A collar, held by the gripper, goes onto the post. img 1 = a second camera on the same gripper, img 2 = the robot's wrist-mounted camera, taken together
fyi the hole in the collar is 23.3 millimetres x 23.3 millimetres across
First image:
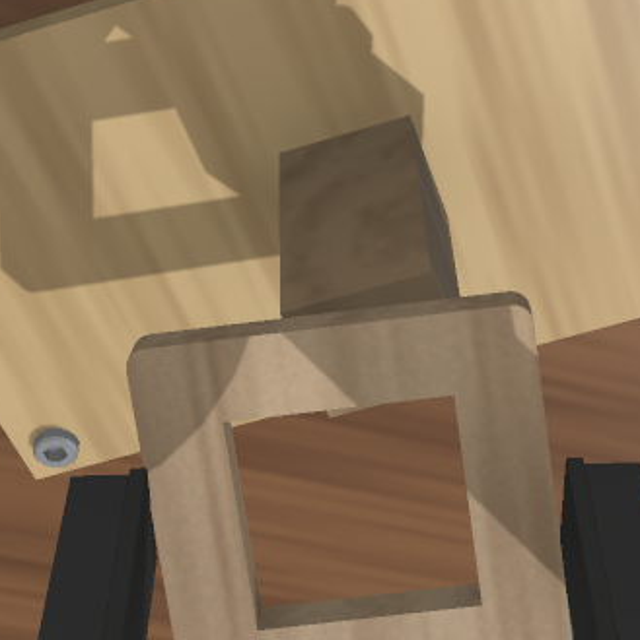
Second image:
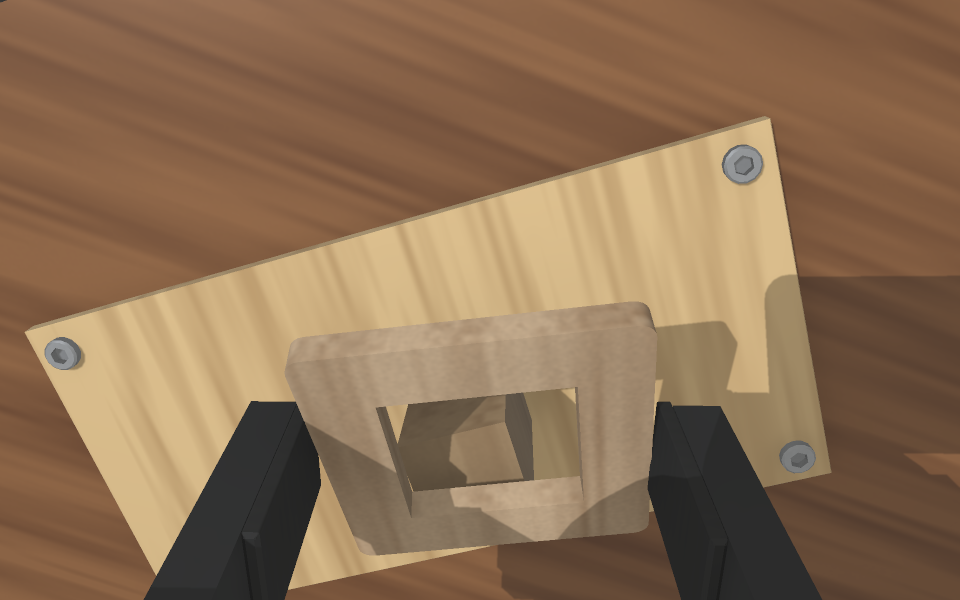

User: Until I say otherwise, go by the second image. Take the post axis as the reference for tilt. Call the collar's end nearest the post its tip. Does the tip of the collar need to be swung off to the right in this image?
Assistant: Yes.

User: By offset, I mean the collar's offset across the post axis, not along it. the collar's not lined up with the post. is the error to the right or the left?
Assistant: to the right

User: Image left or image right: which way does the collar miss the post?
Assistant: Image right

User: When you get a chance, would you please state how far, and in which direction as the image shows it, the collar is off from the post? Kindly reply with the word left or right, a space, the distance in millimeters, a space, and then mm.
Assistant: right 2 mm

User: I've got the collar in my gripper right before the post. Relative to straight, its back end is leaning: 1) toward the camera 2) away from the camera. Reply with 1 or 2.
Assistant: 2

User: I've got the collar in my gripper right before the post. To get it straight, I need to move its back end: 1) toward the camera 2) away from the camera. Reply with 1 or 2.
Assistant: 1

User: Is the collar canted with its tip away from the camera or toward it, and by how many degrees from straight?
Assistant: Tip toward the camera, 21°

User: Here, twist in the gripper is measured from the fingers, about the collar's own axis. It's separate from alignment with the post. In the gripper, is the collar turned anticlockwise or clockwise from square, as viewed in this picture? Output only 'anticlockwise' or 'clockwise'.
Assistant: anticlockwise

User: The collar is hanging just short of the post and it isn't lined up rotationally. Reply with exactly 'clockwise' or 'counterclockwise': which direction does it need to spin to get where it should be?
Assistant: counterclockwise

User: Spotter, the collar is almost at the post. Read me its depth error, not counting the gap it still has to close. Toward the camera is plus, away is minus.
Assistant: +13 mm

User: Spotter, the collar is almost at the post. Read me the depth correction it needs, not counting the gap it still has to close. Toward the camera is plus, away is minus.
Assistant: -13 mm
